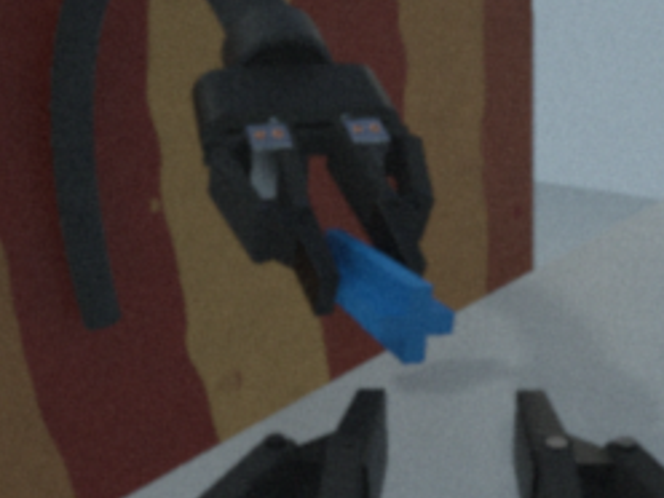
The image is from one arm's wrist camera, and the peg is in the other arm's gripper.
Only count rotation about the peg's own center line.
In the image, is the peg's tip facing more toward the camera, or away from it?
Toward

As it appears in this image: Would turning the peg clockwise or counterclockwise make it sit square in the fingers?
Counterclockwise
